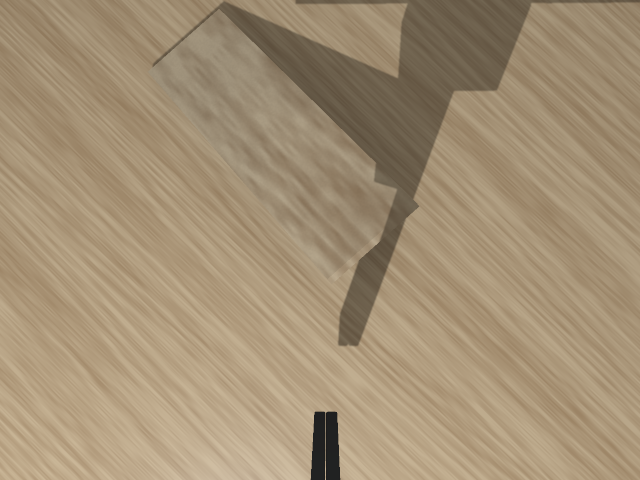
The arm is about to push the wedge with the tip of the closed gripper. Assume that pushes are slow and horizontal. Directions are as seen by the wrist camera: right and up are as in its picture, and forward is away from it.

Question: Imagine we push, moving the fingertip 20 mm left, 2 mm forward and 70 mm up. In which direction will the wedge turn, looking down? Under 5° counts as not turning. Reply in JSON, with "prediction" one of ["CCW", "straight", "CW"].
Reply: {"prediction": "straight"}

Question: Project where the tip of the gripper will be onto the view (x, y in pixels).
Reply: (264, 204)
